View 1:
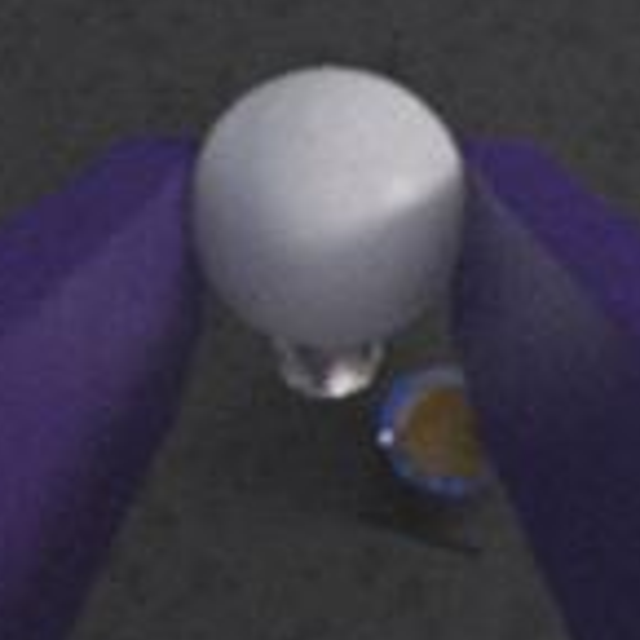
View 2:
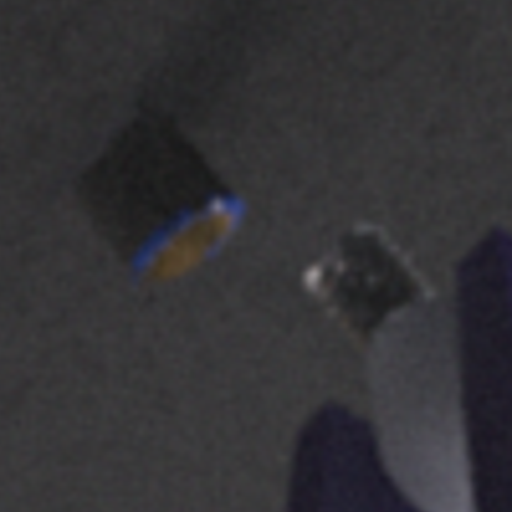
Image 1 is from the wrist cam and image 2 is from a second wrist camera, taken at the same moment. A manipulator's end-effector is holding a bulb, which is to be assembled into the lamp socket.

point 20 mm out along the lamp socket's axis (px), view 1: (465, 361)
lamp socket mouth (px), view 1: (449, 428)
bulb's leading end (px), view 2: (340, 252)
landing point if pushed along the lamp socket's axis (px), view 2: (264, 161)
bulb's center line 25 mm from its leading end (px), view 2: (453, 385)
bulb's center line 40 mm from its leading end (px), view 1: (329, 159)
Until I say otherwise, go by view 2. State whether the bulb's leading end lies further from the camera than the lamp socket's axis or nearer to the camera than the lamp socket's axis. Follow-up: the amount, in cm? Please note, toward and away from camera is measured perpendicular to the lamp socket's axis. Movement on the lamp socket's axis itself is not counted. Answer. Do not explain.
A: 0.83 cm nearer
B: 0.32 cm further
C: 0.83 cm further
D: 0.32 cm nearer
A
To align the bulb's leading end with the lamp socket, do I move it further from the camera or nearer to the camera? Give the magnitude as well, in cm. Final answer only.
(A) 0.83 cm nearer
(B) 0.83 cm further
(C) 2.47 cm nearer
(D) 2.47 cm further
B
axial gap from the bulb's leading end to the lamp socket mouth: 1.80 cm
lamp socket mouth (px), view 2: (192, 245)
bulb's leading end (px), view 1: (327, 353)
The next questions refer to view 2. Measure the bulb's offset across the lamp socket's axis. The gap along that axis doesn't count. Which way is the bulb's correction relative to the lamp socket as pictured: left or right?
Left
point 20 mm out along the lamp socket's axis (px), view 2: (272, 344)
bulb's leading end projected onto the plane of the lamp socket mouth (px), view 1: (326, 414)
